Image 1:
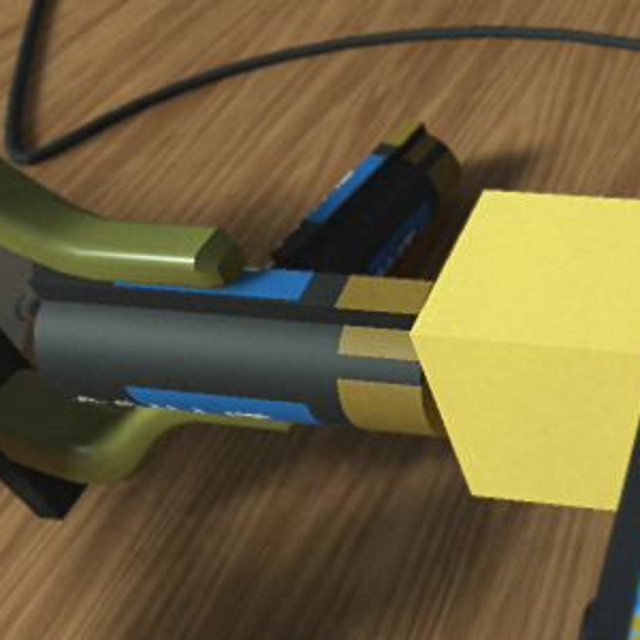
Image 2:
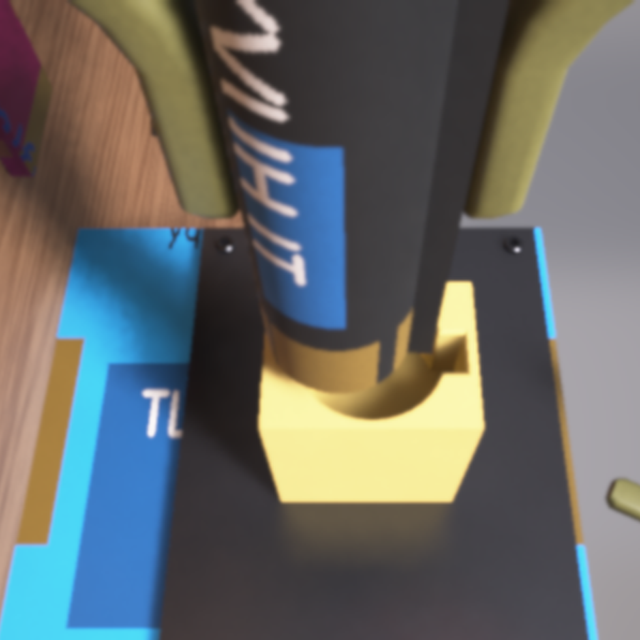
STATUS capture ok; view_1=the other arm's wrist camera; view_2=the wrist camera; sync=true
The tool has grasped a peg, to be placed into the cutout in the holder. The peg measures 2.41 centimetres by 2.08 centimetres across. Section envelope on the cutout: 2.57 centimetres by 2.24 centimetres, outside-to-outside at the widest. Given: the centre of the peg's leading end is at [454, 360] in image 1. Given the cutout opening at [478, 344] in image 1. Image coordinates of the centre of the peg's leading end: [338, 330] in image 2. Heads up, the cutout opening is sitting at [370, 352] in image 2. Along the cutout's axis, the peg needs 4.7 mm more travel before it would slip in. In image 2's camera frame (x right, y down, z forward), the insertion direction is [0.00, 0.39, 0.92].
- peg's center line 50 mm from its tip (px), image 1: [128, 331]
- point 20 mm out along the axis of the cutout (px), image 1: [338, 332]
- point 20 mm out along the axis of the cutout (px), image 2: [374, 268]
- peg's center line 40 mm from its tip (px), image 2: [331, 89]
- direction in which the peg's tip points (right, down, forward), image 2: [0.00, 0.39, 0.92]
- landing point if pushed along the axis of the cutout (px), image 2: [339, 347]
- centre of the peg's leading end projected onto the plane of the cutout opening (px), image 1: [487, 363]

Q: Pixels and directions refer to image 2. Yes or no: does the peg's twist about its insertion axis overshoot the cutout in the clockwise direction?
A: Yes

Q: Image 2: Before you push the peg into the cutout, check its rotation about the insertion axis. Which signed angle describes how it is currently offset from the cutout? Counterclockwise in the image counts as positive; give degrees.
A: -5°

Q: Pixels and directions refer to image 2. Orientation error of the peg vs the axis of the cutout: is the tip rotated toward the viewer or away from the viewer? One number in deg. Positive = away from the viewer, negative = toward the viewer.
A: 0
